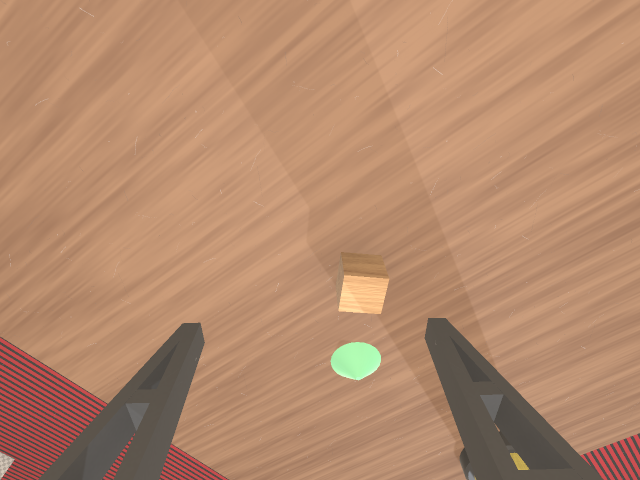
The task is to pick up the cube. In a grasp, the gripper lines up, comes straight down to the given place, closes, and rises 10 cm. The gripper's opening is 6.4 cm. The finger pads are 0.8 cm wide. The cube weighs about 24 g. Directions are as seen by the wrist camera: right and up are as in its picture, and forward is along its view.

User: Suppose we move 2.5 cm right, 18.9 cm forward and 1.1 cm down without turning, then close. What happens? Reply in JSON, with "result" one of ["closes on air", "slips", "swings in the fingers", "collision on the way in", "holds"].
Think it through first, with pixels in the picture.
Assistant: Open fingertips: (310, 285) and (388, 284)
Their height above the table: 1.5 cm
Way in: clear.
The fingers overlap it by 1.9 cm from their tips.
Width at the pads: 3.4 cm
Once gripped, the pads press on it about 5° from head-on.
Weight: about 24 g
Center of mass: (360, 282), 0.4 cm horizontally from the middle of where it's gripped
The pads can hold that.
Answer: {"result": "holds"}

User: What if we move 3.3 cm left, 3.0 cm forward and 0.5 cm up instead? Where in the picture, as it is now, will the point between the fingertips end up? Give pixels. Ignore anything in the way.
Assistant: (225, 296)

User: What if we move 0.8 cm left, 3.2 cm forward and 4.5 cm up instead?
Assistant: (294, 189)

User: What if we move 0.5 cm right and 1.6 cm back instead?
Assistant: (336, 347)

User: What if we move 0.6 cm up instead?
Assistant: (315, 310)
